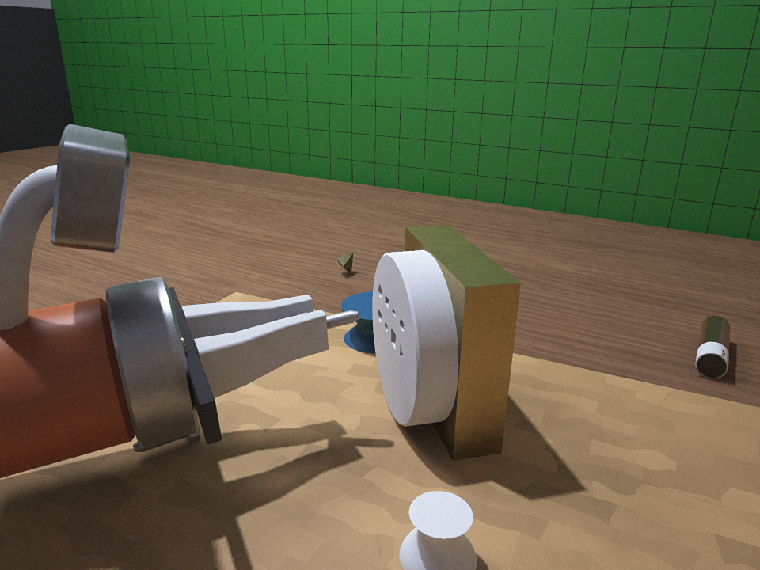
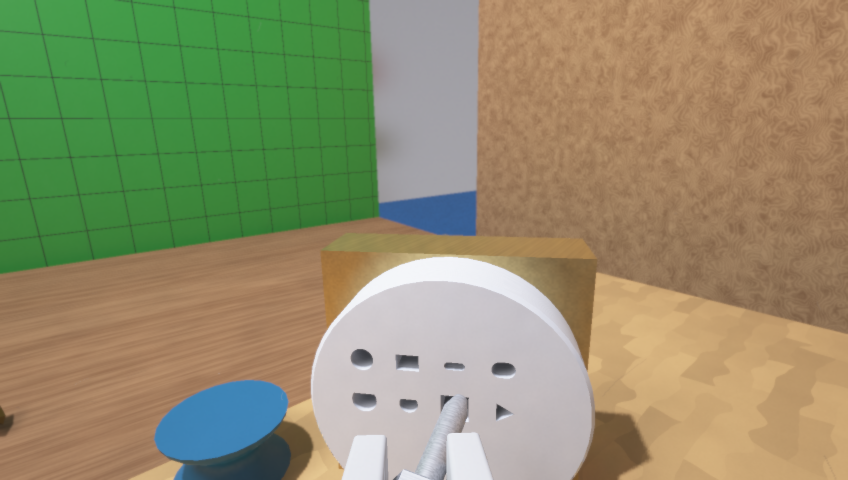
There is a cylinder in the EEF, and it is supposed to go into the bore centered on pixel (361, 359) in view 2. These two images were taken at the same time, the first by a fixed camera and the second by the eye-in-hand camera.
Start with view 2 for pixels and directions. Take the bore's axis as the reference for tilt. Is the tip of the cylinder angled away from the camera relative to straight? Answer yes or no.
no
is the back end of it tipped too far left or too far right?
left
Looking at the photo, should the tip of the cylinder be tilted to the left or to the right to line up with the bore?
To the left.
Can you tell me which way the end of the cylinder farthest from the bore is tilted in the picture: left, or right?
Left
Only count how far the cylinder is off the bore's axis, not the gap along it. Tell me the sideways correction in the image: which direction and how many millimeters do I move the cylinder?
Left, 31.3 mm
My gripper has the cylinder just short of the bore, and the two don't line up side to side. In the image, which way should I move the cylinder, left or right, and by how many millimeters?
Left, 31.3 mm
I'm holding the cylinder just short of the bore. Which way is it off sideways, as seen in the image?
Right.
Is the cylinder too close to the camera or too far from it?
Too close
